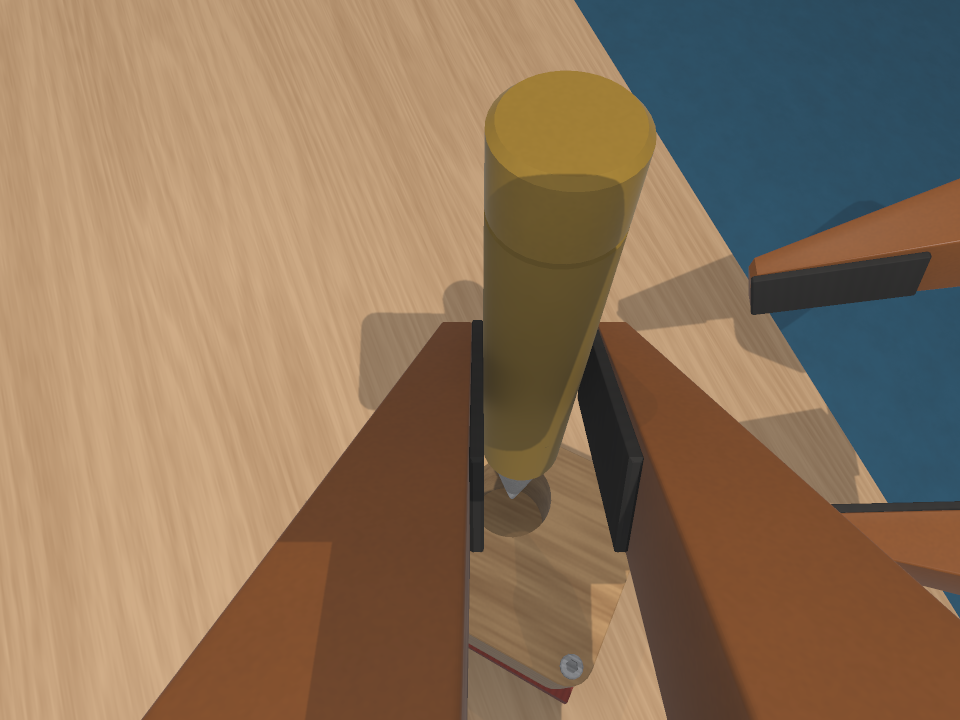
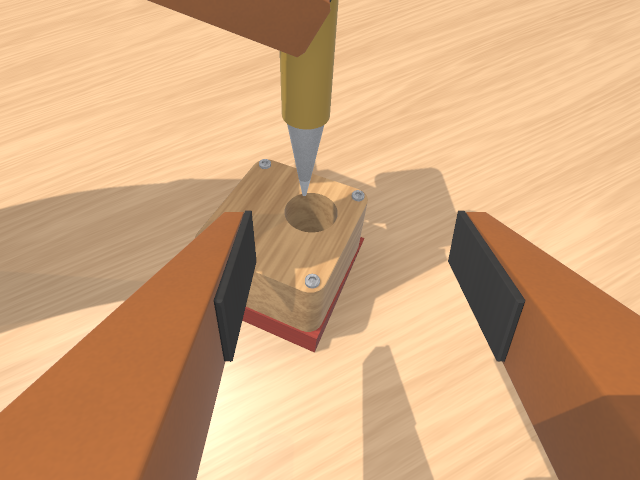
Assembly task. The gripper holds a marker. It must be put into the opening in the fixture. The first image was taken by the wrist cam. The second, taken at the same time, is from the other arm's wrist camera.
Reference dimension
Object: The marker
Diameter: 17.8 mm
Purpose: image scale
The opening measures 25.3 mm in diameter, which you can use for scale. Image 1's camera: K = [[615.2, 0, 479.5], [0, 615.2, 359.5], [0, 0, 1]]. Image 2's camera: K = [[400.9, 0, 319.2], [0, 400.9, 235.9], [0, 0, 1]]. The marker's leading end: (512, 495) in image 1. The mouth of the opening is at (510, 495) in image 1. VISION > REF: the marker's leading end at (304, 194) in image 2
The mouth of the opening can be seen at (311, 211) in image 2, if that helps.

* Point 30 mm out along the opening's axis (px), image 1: (514, 463)
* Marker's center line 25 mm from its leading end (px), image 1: (516, 467)
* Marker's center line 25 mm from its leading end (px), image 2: (305, 151)
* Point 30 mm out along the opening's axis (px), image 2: (313, 163)
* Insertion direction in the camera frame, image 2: [-0.05, 0.62, 0.78]
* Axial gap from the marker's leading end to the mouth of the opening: 11.5 mm
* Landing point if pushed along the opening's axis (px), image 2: (303, 211)
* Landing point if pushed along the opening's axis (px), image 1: (510, 506)
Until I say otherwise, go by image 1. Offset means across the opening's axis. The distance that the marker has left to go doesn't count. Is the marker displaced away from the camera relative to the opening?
No
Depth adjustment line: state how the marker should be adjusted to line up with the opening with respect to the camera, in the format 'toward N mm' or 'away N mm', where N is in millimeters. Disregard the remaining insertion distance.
away 3.4 mm
